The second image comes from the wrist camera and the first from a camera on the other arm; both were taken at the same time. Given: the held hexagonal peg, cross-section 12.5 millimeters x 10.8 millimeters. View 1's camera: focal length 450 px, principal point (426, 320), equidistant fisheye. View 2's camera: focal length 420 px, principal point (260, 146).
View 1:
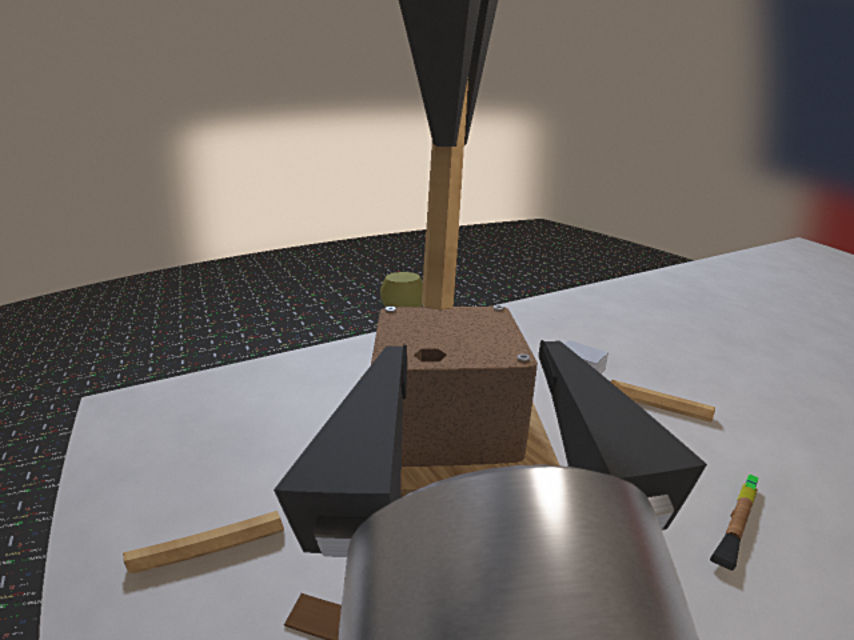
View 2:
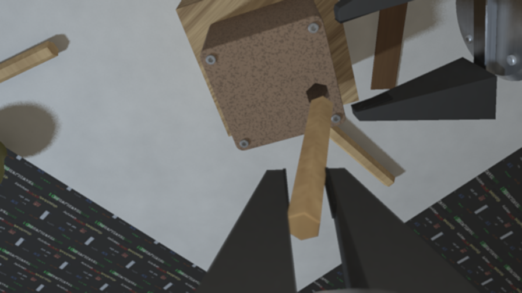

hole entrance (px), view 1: (430, 355)
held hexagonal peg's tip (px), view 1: (437, 307)
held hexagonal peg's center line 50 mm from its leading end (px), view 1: (445, 174)
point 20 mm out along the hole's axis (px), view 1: (430, 308)
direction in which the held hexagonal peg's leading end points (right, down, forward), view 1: [-0.06, 0.98, 0.20]
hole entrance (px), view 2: (317, 93)
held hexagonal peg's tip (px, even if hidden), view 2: (321, 106)
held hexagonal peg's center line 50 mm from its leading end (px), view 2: (313, 161)
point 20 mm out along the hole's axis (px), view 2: (322, 110)
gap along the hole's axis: 20.3 mm
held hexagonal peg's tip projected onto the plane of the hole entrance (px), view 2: (316, 89)
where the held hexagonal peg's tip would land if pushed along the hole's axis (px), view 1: (436, 354)

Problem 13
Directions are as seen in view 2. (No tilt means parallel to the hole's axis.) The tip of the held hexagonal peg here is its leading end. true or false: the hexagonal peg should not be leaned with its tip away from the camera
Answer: true

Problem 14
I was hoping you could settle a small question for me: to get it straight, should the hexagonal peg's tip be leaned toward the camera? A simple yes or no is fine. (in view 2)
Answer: Yes

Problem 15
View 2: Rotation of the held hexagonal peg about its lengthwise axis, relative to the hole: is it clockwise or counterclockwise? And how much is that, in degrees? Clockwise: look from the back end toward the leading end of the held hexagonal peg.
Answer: clockwise, 19.7 degrees

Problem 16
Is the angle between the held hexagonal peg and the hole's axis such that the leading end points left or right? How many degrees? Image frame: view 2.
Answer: right, 10.6 degrees

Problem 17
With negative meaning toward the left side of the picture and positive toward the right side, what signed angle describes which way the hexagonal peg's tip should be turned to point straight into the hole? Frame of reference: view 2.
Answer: -10.6°

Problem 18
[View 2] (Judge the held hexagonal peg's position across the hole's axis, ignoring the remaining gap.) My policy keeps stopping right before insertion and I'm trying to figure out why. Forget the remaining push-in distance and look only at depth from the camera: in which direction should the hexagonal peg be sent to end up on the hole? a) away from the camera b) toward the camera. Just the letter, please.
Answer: a

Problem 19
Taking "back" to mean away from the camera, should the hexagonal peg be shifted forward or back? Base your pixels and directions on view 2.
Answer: back
